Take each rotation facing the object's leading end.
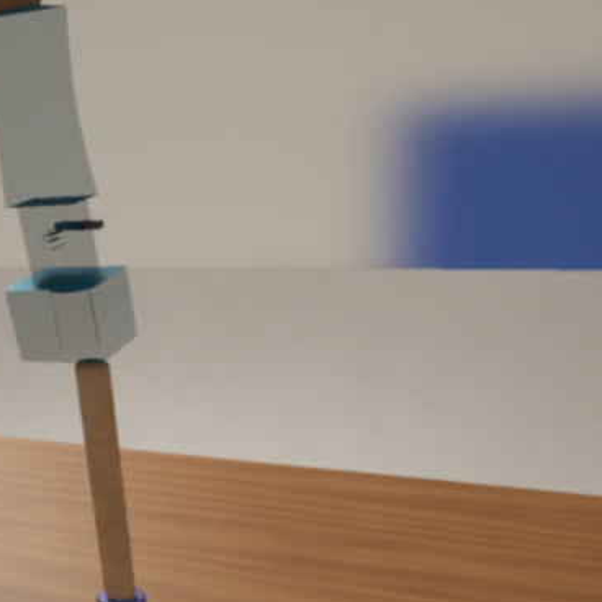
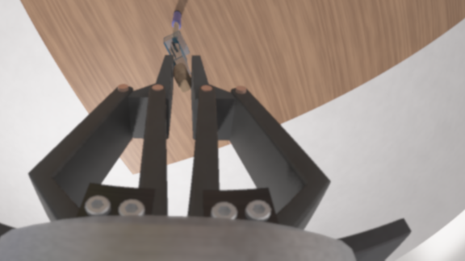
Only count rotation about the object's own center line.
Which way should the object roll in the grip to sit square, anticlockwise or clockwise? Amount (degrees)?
26° anticlockwise
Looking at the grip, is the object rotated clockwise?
yes
